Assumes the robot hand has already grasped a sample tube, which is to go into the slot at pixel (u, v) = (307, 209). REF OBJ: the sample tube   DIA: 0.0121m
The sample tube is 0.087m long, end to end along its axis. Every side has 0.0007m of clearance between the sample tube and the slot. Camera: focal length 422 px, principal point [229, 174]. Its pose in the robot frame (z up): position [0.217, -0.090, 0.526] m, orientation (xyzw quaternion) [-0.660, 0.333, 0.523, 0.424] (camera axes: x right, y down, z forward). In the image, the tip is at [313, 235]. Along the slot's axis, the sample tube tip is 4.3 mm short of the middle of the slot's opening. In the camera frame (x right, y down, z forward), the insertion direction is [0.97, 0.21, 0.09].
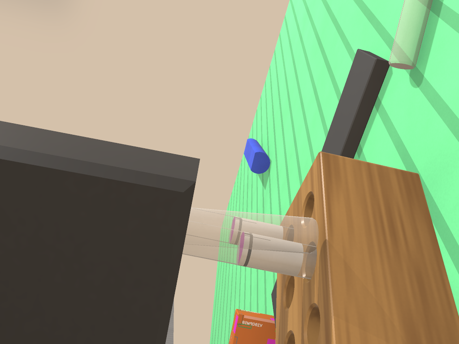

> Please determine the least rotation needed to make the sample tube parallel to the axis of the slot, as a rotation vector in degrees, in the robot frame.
[-3, 6, 0]

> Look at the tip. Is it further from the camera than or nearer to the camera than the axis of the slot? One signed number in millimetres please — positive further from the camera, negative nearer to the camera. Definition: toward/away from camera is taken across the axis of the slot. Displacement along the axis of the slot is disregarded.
-28

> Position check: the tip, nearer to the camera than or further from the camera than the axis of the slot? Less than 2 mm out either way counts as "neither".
Nearer

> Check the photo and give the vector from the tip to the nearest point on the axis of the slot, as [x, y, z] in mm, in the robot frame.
[-5.1, 28.7, 0.0]

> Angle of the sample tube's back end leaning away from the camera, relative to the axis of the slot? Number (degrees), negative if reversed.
+1

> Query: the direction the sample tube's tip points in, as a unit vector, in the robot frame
[0.11, 0.04, -0.99]
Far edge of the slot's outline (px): [302, 209]
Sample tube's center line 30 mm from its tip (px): [225, 228]
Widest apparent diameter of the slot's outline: 33 px
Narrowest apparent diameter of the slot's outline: 10 px
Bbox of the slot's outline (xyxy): [301, 193, 313, 226]
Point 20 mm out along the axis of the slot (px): [259, 199]
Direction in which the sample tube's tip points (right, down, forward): [0.99, 0.09, 0.09]
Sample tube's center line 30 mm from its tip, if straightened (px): [227, 218]
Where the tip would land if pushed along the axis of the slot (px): [325, 238]
